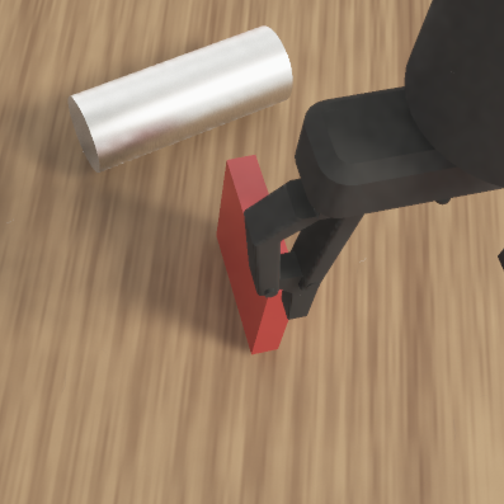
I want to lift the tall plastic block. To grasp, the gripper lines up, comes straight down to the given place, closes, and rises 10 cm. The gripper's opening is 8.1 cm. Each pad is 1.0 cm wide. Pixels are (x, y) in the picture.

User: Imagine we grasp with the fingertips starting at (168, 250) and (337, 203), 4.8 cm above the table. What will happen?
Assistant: It's held firmly, and lifts cleanly.
